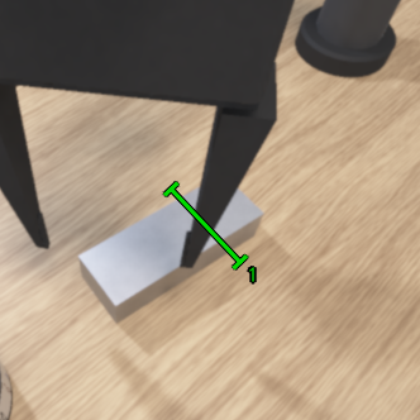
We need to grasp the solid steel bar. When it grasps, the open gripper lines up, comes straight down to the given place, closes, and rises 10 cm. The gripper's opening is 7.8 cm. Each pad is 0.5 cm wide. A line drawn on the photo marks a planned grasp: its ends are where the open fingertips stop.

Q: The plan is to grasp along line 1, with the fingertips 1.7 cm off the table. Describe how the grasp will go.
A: It swings in the fingers, since they grip too far from its center of mass.
